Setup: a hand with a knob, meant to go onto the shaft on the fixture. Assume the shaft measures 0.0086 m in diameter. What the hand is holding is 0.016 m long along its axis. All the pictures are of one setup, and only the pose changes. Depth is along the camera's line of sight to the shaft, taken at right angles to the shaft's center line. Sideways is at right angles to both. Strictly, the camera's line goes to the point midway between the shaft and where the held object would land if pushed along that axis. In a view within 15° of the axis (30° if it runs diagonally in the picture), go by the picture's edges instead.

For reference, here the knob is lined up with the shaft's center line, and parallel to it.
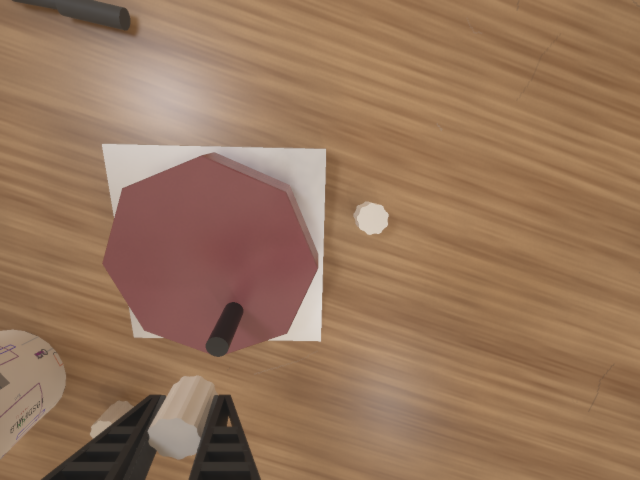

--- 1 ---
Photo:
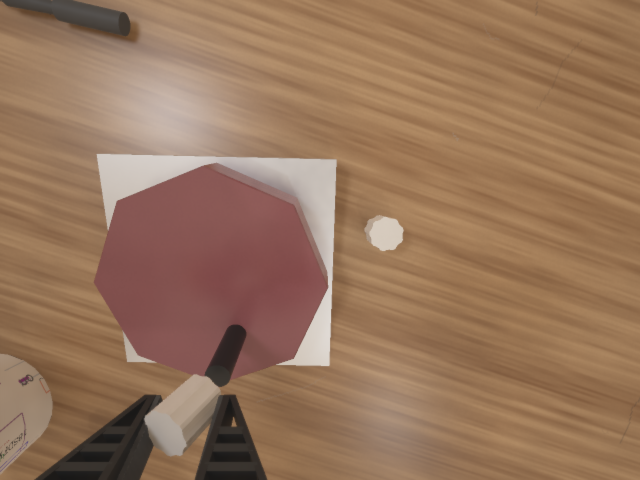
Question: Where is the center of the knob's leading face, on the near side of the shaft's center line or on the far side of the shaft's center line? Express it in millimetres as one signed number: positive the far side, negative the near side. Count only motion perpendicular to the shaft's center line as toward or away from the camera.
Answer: -0.4
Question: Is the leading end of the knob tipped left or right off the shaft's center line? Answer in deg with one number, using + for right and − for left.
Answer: 19
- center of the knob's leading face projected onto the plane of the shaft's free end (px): (214, 373)

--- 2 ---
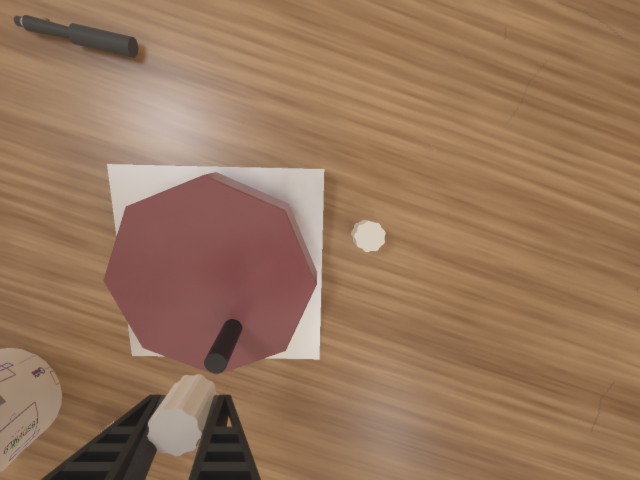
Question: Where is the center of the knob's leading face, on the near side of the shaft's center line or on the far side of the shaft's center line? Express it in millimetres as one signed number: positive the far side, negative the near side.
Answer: -4.1
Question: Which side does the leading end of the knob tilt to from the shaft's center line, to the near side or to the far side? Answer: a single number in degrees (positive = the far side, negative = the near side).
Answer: 4
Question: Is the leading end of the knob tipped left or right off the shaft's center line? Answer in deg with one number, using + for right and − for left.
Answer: 2
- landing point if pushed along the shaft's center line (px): (216, 353)

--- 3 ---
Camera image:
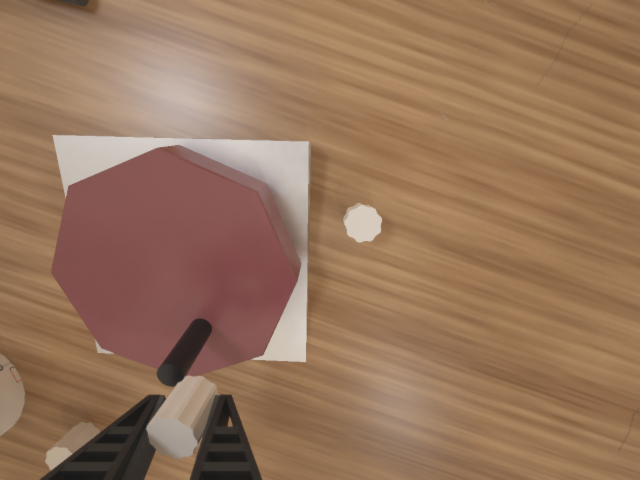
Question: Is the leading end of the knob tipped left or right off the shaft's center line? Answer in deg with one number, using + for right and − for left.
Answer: 4
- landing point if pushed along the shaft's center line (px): (202, 387)

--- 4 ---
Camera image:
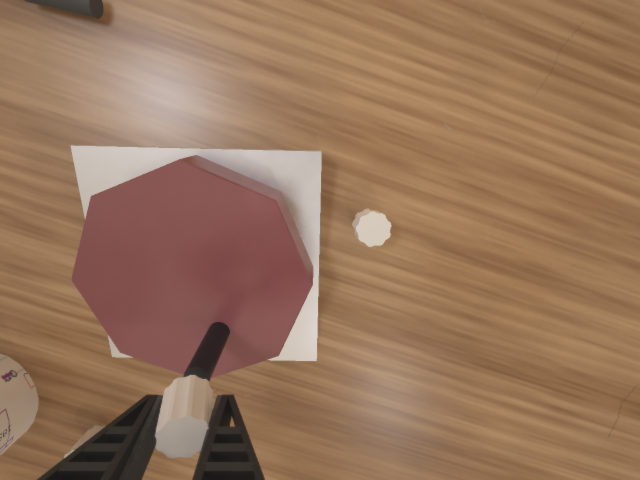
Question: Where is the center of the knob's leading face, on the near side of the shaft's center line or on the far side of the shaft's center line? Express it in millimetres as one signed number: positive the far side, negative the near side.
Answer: -0.1
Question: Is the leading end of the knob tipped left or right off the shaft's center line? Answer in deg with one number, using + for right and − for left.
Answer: -14
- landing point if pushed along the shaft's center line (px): (196, 377)

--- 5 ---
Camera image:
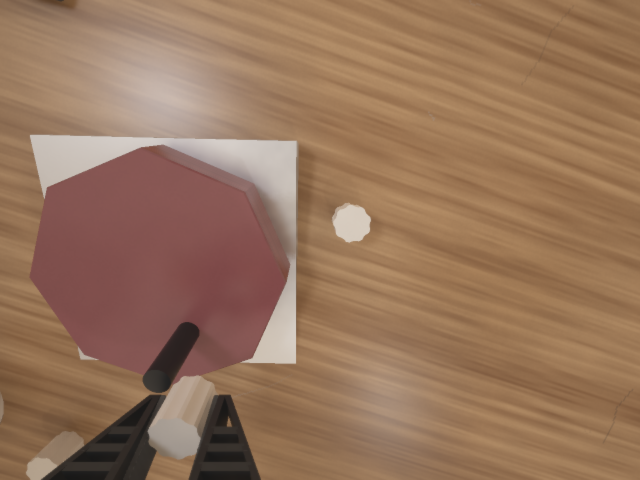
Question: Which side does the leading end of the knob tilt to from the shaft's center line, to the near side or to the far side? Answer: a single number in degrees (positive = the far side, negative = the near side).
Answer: 0
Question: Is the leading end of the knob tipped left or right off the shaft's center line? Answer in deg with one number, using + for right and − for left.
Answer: 0
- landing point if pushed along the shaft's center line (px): (195, 393)

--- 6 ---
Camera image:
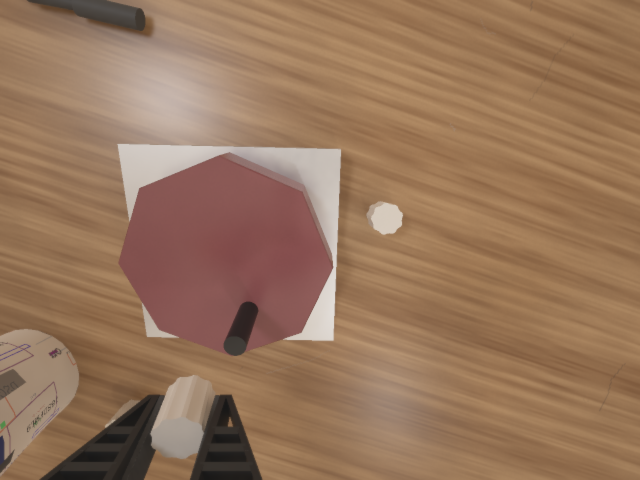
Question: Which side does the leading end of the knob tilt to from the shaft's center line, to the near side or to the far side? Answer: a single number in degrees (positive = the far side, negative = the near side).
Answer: 3
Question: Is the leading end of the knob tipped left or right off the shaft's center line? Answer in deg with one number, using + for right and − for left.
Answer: -7
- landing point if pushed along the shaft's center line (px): (214, 346)

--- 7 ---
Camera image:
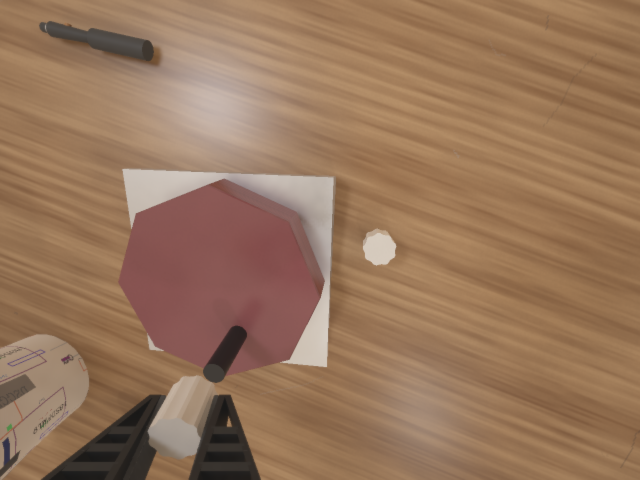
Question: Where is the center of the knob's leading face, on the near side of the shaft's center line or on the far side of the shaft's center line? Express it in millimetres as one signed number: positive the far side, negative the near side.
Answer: -11.8
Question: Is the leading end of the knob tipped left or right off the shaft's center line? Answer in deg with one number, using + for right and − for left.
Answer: -6
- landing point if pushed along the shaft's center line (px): (223, 349)
